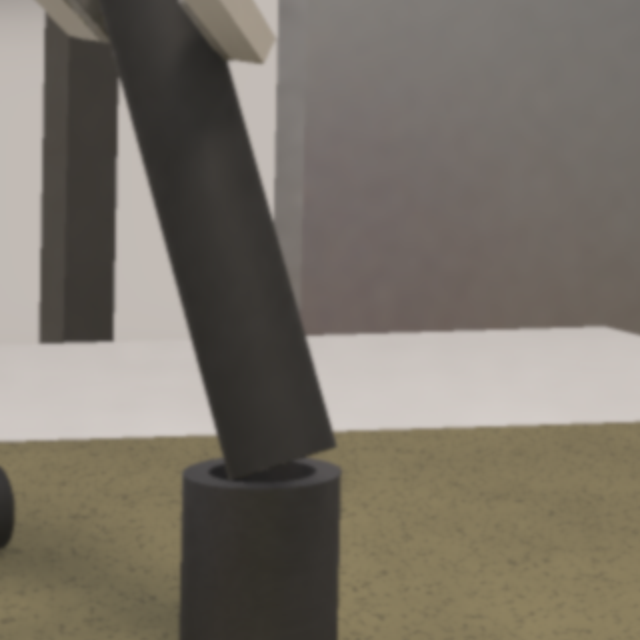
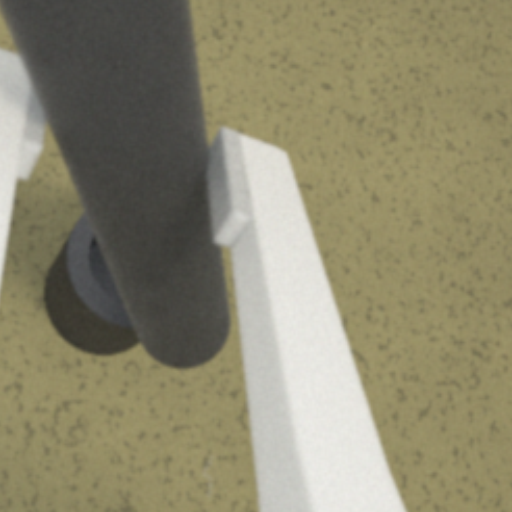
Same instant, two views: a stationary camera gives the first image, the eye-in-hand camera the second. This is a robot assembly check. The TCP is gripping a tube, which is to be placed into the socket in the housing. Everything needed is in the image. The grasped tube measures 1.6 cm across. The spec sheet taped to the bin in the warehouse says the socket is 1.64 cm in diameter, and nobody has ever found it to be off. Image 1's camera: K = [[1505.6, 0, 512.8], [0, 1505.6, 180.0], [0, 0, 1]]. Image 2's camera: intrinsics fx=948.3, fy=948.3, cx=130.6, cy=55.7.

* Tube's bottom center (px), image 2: [183, 320]
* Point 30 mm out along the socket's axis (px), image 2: [180, 206]
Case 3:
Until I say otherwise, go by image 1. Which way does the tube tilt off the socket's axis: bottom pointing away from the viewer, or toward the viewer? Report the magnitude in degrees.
13° toward
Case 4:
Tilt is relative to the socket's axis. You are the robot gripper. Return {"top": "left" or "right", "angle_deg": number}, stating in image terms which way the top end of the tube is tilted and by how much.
{"top": "left", "angle_deg": 17}
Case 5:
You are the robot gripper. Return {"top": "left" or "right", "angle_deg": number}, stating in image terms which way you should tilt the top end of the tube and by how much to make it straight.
{"top": "right", "angle_deg": 17}
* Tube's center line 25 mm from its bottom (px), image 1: [237, 297]
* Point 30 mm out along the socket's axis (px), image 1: [266, 274]
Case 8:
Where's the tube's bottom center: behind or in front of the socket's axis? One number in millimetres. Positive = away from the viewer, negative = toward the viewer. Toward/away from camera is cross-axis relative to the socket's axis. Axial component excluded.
-13.0
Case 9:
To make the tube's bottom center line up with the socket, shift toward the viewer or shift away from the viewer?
Away
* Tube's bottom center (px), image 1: [283, 463]
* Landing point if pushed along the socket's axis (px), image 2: [176, 325]
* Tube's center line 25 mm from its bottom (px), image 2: [169, 268]
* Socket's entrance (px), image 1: [262, 471]
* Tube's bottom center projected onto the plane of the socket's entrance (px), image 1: [283, 490]
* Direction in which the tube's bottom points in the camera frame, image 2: [0.13, 0.54, 0.83]
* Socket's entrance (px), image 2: [134, 258]
